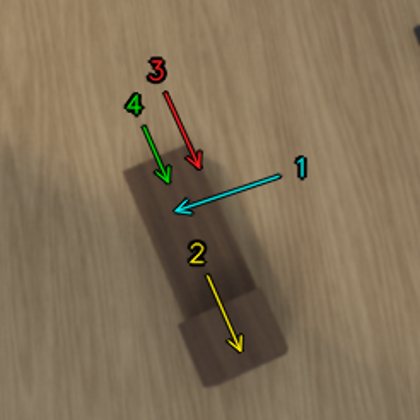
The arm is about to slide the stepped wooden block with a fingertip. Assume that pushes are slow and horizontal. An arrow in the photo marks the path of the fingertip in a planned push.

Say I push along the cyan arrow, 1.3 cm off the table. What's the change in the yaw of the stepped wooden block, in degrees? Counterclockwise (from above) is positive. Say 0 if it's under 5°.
25

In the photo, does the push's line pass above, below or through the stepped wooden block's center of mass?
Above it

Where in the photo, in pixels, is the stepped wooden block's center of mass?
(214, 288)

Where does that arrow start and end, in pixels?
From (279, 176) to (176, 210)
